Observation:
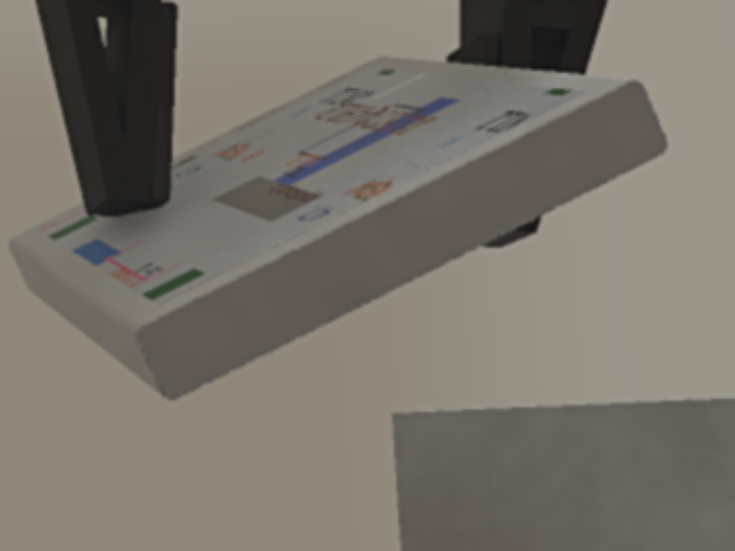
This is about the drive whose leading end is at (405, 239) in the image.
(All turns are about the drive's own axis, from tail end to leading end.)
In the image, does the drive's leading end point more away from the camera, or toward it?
toward
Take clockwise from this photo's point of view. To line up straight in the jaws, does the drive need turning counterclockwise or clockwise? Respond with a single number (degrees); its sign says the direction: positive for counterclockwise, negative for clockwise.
-31
